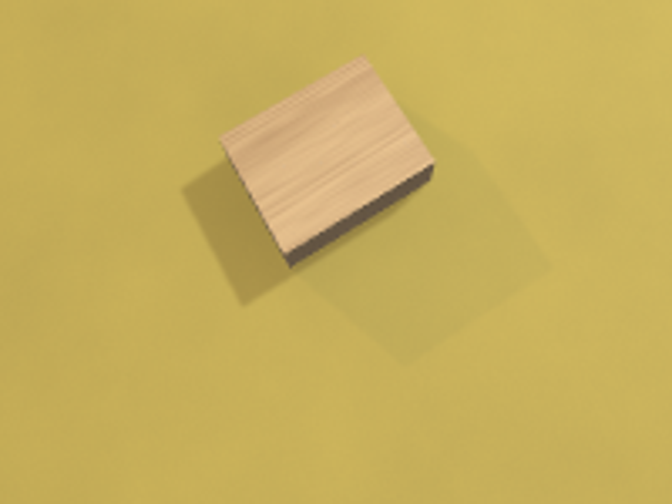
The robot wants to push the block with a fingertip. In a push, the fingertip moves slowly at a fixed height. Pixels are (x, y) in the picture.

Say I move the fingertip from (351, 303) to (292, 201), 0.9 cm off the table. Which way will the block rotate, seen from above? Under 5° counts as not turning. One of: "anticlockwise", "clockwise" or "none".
clockwise
